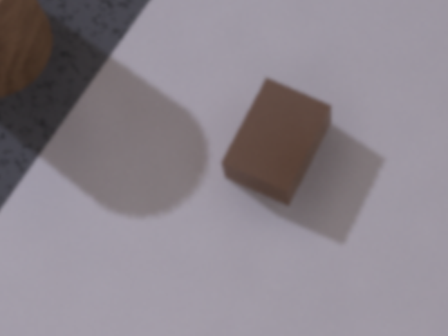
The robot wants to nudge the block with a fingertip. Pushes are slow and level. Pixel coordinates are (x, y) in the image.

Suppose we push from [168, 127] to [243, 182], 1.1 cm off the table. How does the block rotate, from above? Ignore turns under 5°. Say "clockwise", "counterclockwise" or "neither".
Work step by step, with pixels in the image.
In the image, it goes mostly right.
The center of mass is at [277, 142].
The push's line passes below the center of mass.
Pushing right, below the center of mass, turns it counterclockwise.
Answer: counterclockwise
